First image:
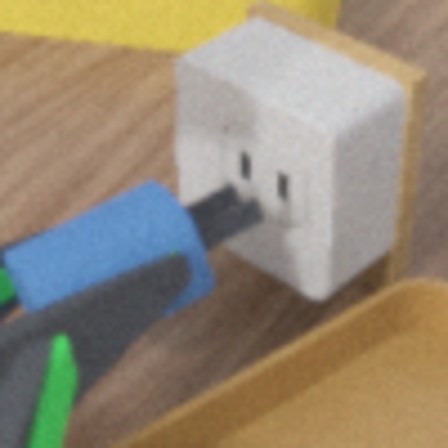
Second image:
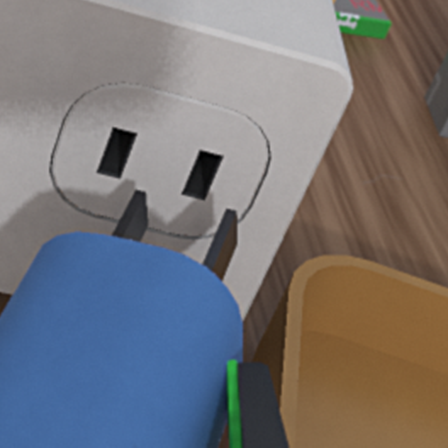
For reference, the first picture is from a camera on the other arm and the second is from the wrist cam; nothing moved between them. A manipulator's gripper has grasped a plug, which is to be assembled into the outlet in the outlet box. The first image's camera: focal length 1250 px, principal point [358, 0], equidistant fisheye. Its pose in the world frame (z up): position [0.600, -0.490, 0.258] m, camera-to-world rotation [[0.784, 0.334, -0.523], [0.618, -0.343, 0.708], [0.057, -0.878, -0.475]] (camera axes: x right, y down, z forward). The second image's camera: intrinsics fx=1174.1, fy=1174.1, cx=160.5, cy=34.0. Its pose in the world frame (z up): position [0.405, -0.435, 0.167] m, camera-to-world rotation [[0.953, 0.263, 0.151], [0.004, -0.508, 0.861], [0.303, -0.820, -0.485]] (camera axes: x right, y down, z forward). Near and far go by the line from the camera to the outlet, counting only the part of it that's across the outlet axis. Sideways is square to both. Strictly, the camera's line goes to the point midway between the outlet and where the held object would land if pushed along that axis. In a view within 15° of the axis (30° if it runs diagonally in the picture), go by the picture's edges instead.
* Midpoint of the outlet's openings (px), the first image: [263, 176]
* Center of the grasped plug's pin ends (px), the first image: [249, 199]
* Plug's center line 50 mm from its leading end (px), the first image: [67, 294]
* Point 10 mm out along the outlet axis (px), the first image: [236, 193]
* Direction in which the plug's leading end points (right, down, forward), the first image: [0.81, -0.39, 0.43]
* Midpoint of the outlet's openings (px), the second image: [159, 164]
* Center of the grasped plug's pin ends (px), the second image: [187, 215]
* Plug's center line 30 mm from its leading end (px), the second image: [106, 390]
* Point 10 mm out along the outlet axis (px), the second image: [159, 209]
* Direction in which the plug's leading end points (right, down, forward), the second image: [0.33, -0.56, 0.76]
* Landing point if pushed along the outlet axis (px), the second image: [186, 171]
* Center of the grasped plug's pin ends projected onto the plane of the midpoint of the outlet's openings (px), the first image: [275, 182]
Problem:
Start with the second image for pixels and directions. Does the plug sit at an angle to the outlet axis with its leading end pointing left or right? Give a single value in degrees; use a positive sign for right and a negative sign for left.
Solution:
19
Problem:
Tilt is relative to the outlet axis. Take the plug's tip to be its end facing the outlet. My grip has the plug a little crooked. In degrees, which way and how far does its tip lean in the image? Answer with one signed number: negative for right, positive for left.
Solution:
-19°
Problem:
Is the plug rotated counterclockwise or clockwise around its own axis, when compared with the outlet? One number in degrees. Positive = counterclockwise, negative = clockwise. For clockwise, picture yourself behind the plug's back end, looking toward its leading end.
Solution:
19
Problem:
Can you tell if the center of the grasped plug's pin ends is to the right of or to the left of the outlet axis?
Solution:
Right
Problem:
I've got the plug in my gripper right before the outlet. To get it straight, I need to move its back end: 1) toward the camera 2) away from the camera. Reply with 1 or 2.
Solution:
1
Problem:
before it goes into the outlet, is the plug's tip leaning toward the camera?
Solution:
yes
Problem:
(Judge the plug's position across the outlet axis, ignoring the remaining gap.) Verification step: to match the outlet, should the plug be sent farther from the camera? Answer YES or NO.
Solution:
NO
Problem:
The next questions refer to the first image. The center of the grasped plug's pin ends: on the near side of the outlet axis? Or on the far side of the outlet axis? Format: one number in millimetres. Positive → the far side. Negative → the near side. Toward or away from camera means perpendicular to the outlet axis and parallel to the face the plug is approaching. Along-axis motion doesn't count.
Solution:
-2.6
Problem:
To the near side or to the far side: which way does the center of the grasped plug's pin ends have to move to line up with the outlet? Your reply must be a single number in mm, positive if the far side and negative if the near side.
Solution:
2.6
